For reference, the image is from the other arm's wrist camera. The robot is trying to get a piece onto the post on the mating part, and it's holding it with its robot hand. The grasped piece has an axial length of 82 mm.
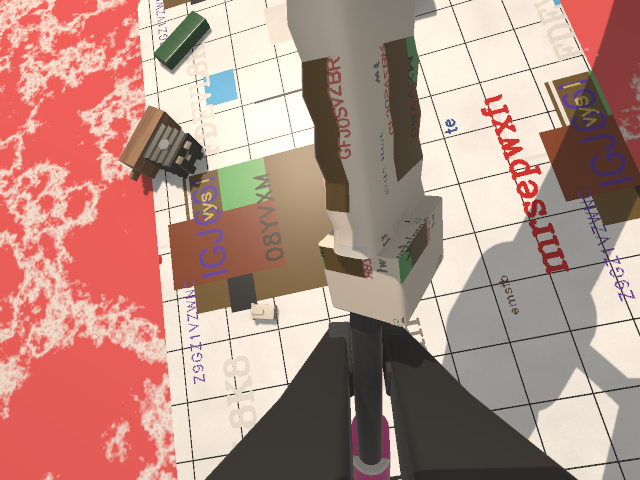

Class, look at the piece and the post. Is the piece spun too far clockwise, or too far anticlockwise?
clockwise

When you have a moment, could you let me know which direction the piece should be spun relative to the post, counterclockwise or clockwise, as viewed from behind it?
Counterclockwise

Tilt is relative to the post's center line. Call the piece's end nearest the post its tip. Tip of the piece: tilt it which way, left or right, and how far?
5.8° to the left

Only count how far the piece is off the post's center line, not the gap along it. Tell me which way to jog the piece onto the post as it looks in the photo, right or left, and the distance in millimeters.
Left, 5 millimeters
